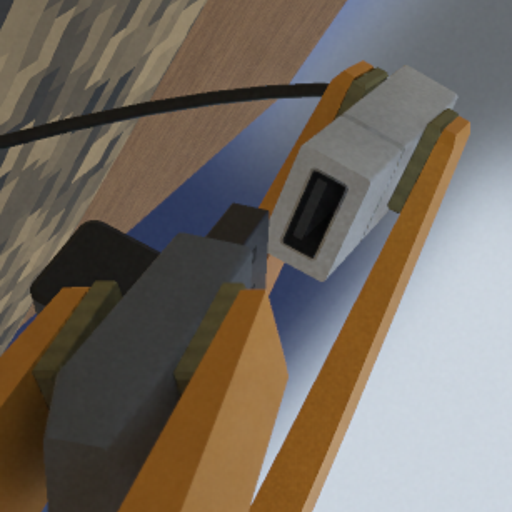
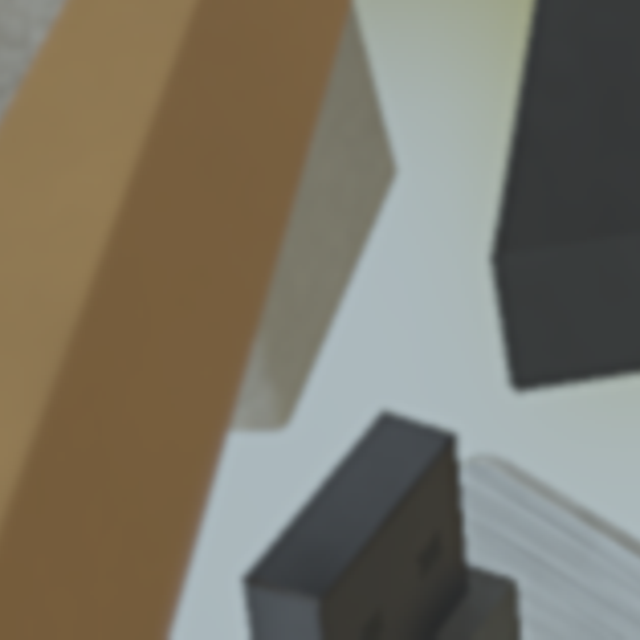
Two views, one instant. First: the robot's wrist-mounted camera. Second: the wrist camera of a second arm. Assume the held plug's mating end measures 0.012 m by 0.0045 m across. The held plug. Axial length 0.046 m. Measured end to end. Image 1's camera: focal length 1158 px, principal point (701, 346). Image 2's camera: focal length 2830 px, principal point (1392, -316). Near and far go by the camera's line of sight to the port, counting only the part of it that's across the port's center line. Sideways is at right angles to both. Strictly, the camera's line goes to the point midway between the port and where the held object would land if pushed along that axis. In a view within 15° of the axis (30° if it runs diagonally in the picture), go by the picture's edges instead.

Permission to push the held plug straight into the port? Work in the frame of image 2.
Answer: No. Swing the held plug's rear end 6.4° right, pivoting on its tip. Twist it 16.3° clockwise, as seen from its rear end. Shift the held plug 2 mm left and 2 mm away from the camera. Then push it straight in.
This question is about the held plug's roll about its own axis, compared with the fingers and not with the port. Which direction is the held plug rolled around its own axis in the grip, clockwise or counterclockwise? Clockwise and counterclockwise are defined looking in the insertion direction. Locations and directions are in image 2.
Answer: Clockwise
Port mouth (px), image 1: (313, 215)
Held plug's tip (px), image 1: (249, 248)
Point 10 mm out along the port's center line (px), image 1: (283, 243)
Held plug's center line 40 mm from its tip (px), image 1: (107, 445)
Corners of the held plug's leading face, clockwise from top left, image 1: (232, 201), (270, 209), (265, 293), (229, 286)
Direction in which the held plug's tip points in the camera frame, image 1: [0.00, -0.53, 0.85]
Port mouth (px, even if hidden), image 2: (241, 290)
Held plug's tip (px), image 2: (352, 501)
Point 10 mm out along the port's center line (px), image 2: (286, 438)
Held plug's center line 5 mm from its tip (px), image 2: (359, 570)
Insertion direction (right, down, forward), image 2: [0.00, -0.84, -0.54]
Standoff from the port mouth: 14 mm
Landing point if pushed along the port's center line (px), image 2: (293, 299)
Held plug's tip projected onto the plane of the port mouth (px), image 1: (294, 208)
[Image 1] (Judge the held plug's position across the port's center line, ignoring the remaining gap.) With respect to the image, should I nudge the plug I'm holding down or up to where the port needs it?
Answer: down
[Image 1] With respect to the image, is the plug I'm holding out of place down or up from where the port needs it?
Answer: up
